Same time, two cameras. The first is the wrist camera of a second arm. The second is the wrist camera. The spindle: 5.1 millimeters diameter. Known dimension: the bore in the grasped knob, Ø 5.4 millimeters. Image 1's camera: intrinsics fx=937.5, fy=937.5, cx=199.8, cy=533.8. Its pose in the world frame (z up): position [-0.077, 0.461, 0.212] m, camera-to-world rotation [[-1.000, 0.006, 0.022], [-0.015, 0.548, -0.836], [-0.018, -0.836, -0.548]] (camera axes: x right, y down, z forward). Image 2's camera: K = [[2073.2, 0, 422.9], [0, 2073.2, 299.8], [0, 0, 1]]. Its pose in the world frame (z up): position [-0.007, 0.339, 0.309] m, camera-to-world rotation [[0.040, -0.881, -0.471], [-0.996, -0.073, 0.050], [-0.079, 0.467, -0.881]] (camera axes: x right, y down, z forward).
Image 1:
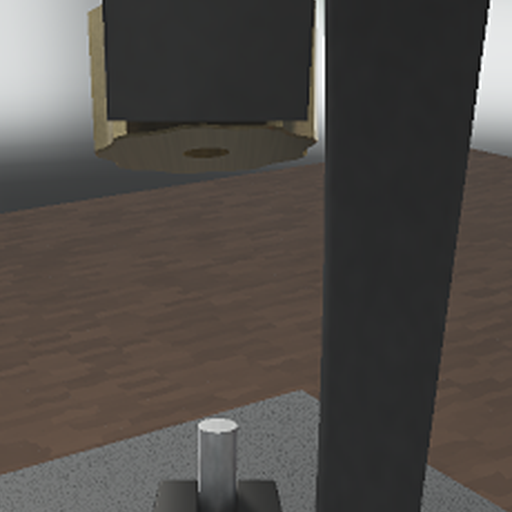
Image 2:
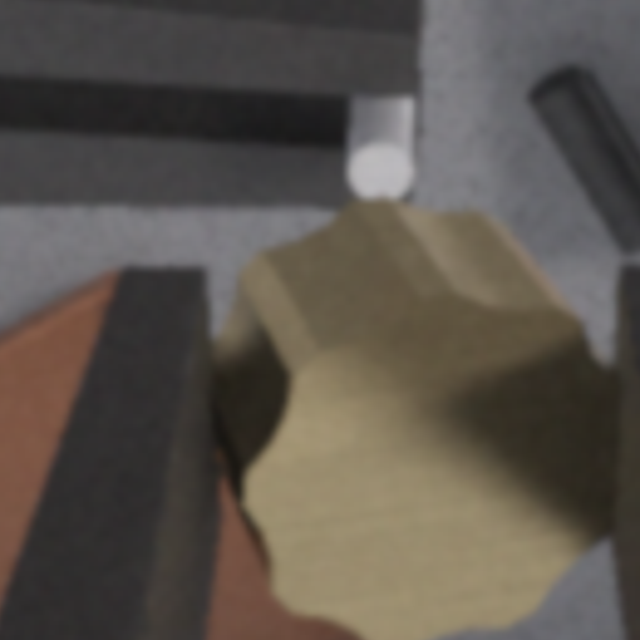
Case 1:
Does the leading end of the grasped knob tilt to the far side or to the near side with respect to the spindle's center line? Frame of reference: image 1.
Near side
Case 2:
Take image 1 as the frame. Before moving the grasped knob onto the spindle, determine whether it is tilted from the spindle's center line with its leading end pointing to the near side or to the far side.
Near side
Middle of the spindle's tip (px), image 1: [217, 425]
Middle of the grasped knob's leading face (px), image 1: [206, 153]
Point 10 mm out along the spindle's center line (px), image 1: [217, 350]
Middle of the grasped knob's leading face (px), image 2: [379, 366]
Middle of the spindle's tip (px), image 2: [381, 172]
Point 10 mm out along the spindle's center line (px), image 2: [381, 228]
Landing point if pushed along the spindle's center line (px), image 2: [378, 157]
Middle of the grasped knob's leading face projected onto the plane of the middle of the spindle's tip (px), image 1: [207, 426]
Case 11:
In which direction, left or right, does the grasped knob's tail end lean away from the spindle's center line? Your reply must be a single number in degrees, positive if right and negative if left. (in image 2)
+17
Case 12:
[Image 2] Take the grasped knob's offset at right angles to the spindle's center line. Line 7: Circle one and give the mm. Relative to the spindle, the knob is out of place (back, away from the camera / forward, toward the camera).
Forward, toward the camera, 1.3 mm
